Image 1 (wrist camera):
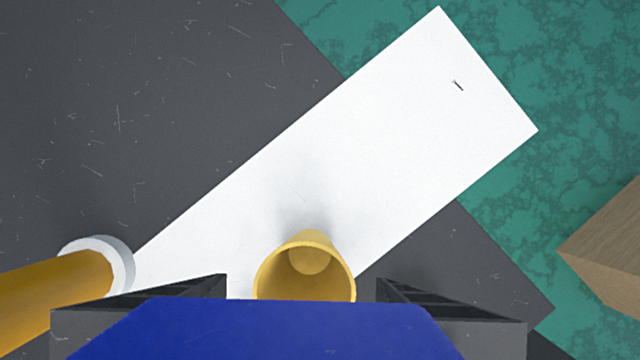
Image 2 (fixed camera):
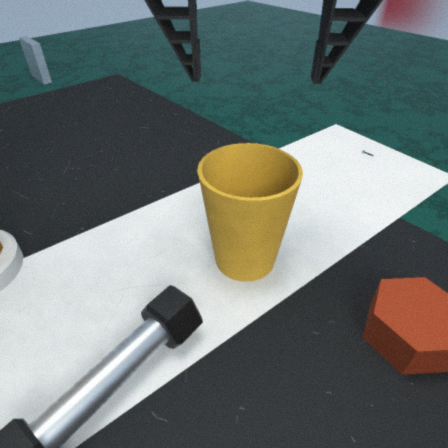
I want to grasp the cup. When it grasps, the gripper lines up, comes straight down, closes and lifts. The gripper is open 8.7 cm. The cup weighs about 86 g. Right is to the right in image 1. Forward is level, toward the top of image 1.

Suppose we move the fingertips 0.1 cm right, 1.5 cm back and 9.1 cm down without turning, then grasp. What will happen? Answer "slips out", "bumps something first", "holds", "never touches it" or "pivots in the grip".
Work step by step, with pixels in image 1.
Open fingertips: [265, 258] and [356, 261]
Their height above the table: 7.8 cm
Way in: a finger hits the cup at [256, 278].
Answer: bumps something first
